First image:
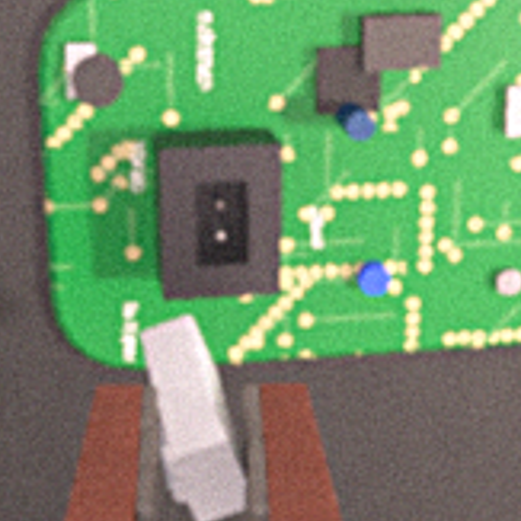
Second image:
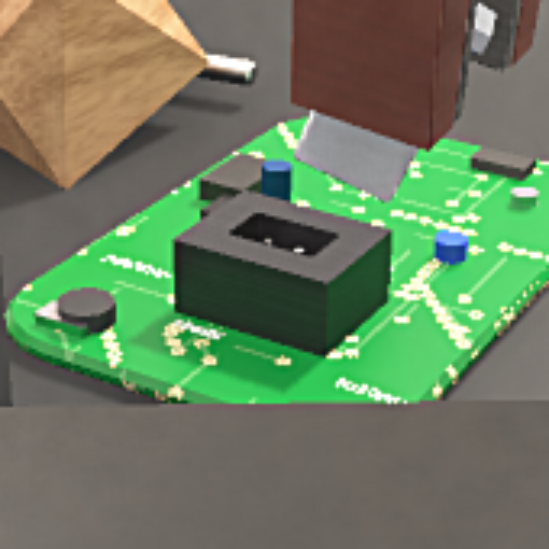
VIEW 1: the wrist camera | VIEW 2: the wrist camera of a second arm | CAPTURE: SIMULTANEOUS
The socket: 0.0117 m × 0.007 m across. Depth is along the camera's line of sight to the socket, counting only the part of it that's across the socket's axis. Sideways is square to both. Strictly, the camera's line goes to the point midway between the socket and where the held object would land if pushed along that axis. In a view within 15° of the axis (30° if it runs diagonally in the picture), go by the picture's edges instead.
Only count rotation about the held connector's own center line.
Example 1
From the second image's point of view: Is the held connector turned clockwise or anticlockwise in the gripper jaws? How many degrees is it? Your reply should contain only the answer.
16° anticlockwise
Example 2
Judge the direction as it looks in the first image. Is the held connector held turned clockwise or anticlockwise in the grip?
Anticlockwise
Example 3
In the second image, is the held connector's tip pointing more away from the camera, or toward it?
Away
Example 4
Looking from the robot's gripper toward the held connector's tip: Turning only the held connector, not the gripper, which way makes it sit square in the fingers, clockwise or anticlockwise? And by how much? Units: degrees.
16° clockwise
